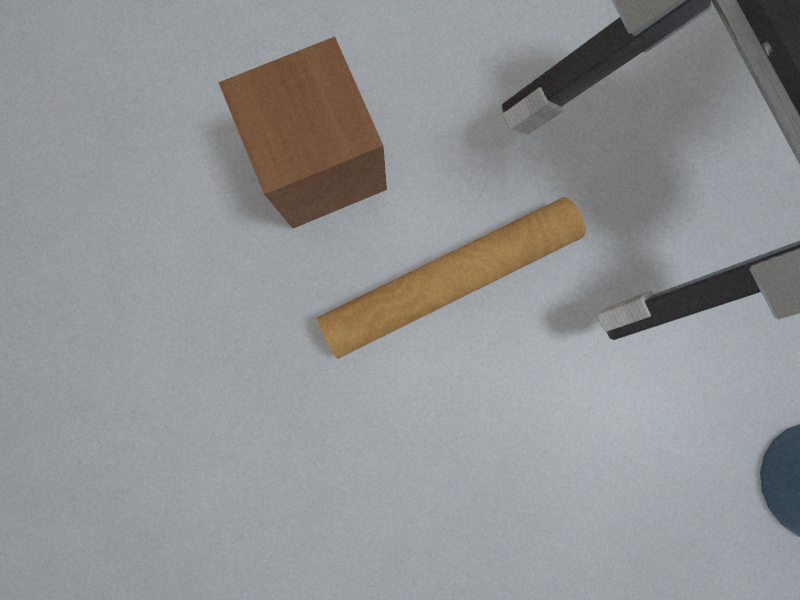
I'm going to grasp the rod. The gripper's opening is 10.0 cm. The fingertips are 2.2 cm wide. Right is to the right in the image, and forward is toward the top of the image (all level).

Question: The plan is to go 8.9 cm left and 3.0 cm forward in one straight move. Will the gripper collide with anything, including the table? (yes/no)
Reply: yes
